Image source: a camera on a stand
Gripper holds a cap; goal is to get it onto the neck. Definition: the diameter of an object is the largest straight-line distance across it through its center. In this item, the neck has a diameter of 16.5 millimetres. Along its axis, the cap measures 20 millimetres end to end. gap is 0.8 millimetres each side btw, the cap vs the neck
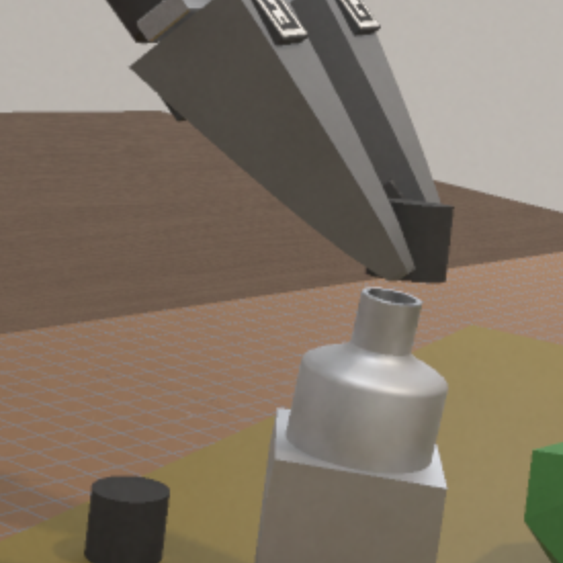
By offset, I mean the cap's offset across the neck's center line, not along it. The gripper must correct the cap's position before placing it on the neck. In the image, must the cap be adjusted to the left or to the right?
To the left
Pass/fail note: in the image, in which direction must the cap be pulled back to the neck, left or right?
Left
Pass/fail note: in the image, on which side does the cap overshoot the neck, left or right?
Right
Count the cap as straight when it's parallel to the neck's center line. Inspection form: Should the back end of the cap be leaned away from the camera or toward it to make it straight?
The back end should be leaned 6° toward the camera.
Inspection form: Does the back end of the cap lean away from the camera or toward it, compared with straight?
The back end leans 6° away from the camera.
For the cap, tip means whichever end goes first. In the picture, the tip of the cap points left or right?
right
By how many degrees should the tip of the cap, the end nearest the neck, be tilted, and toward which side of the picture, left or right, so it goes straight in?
6° to the left
